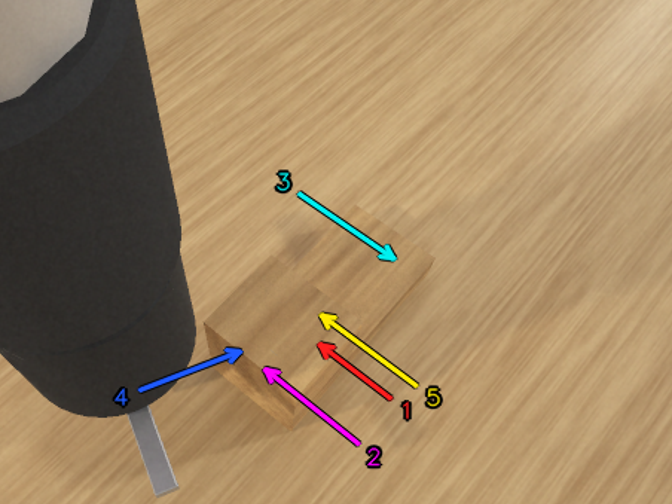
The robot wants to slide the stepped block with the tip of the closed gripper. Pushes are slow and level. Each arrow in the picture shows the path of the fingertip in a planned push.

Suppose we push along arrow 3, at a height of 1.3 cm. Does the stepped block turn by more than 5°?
Yes

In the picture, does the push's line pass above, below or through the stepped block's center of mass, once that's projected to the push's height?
Above it

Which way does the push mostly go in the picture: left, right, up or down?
right

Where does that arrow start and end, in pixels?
From (299, 194) to (393, 258)
